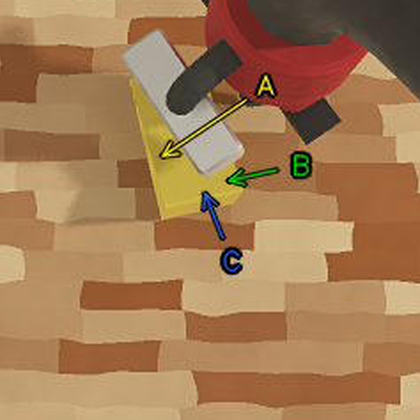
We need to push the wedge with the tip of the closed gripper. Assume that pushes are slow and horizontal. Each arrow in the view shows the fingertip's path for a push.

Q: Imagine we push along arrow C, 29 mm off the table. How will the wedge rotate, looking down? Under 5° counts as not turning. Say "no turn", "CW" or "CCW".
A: no turn
